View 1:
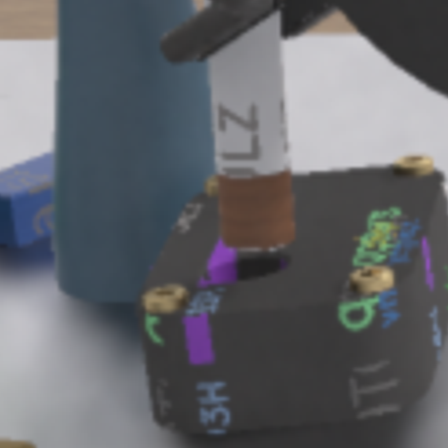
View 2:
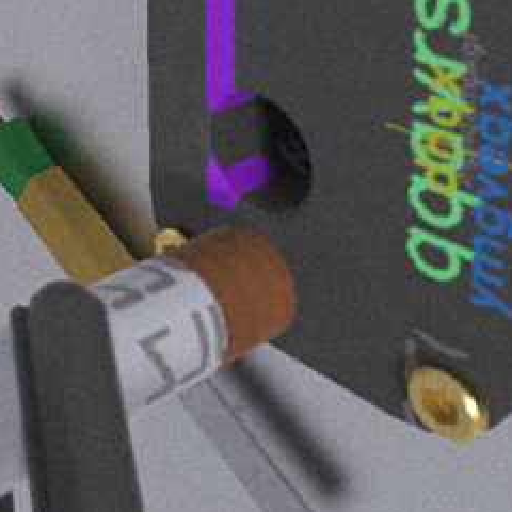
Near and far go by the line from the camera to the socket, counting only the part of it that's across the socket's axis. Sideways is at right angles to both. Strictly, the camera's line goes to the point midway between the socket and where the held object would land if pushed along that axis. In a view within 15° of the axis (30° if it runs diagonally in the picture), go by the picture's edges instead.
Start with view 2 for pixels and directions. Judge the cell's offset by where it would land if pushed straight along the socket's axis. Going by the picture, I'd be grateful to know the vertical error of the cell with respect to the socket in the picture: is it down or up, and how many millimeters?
Down, 10 mm
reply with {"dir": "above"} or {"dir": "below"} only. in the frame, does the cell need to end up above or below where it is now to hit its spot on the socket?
{"dir": "above"}
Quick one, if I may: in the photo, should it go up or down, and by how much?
Up, 10 mm
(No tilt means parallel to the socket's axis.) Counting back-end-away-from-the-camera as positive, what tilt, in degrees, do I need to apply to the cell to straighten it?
5 degrees
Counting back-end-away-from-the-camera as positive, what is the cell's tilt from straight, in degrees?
-5 degrees
